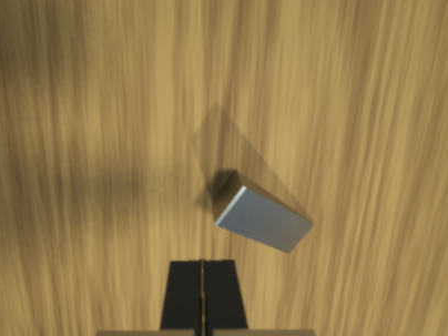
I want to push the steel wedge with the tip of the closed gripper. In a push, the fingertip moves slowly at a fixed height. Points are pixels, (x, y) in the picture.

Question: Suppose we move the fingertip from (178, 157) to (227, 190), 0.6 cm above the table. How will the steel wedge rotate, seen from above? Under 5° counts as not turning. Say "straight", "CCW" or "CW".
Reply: straight
